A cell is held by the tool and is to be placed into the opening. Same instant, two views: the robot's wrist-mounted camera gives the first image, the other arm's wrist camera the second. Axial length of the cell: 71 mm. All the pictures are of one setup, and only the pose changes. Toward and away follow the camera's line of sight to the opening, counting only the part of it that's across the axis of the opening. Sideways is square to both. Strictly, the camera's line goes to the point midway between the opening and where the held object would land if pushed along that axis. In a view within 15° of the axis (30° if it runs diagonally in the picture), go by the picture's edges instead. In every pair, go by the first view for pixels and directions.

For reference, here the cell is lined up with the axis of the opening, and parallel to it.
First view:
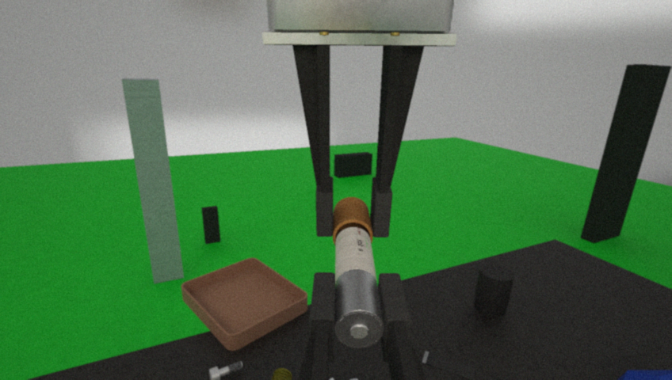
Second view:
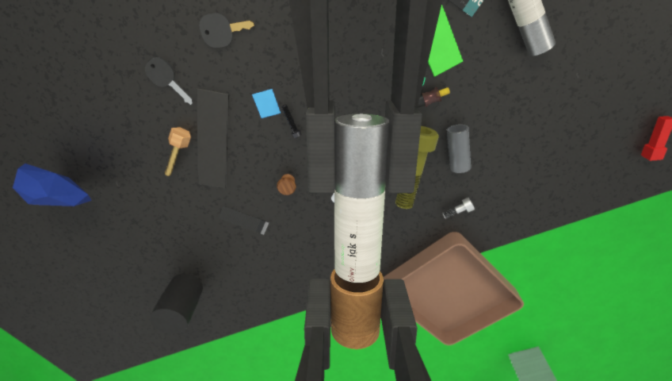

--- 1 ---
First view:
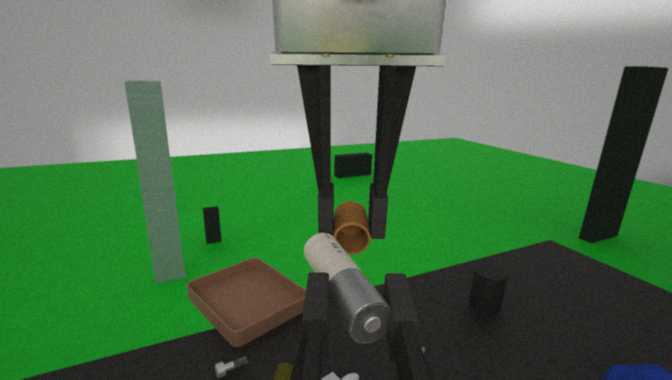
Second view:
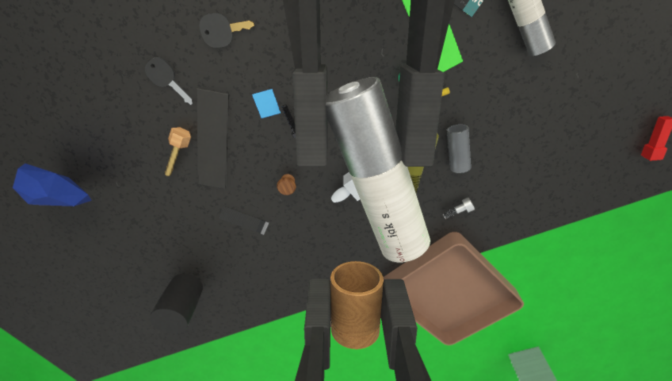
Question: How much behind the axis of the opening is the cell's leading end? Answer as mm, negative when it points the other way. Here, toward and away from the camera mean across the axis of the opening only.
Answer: -7.2
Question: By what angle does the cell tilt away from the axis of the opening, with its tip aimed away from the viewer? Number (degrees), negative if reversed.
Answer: 4
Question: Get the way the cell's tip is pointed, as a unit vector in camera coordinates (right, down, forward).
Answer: [-0.35, -0.31, 0.88]

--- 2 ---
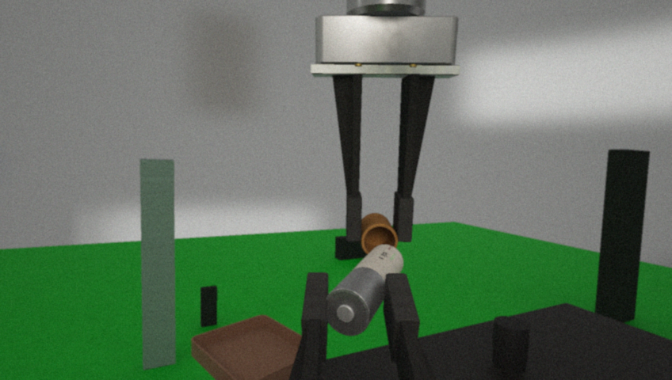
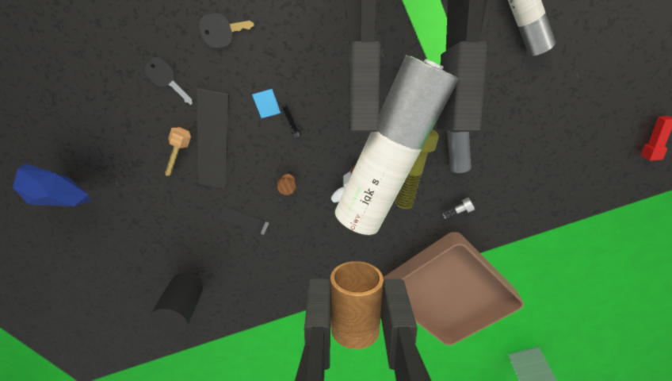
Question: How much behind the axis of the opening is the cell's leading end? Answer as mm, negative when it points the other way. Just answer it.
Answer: 3.2
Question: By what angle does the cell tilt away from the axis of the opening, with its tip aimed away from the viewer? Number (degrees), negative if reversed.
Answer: 9
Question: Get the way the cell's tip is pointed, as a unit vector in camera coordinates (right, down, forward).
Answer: [0.37, -0.13, 0.92]
